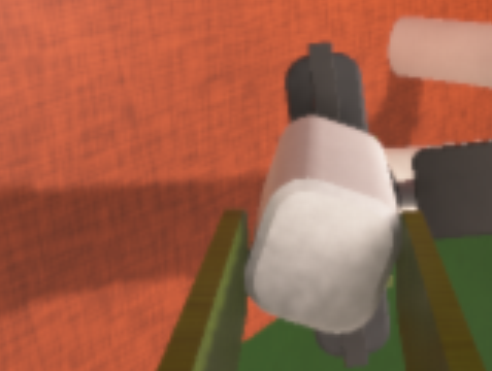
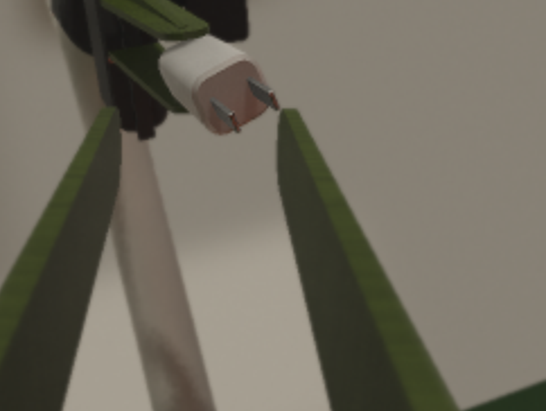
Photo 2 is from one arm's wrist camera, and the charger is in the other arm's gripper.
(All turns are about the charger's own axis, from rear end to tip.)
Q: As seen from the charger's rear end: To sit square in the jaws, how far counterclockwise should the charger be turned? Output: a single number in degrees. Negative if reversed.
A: 19
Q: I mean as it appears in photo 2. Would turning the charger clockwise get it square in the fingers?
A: Yes
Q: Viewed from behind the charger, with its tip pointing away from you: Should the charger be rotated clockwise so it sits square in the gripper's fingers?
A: No
